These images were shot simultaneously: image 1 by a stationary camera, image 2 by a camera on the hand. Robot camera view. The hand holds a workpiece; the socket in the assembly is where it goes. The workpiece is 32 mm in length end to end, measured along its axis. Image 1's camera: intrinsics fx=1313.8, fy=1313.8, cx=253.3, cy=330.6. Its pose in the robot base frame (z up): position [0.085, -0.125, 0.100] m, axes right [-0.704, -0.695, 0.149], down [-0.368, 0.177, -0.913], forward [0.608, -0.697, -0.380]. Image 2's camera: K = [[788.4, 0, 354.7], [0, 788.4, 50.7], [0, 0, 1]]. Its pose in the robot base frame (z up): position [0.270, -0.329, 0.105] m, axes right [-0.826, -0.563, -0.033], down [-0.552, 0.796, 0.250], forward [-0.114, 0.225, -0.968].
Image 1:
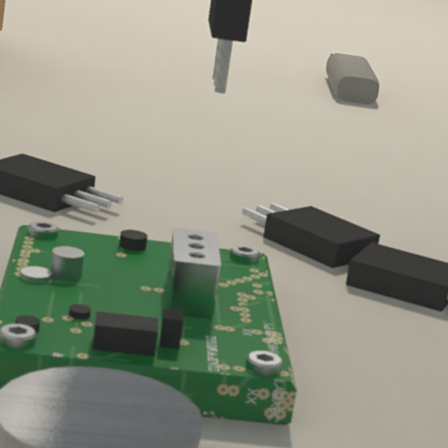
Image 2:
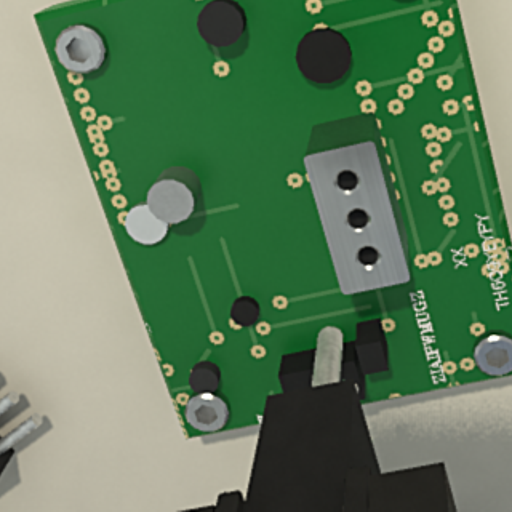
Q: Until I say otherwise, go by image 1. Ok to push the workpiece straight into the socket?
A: Yes. It's lined up and straight, so guide it straight in.

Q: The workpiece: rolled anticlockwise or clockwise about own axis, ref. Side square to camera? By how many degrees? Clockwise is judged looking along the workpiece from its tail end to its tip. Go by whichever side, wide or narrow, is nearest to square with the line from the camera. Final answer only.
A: anticlockwise, 4°
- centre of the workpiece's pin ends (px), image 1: [218, 85]
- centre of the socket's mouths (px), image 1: [196, 246]
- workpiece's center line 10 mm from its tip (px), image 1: [226, 29]
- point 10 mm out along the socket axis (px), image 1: [203, 195]
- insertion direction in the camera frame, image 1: [-0.15, 0.91, 0.38]
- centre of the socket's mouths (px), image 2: [357, 220]
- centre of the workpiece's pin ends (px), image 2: [346, 390]
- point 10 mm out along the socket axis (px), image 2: [355, 262]
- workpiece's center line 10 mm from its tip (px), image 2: [340, 486]
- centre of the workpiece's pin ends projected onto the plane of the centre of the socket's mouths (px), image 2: [357, 219]
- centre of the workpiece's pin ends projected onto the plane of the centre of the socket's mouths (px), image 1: [196, 246]
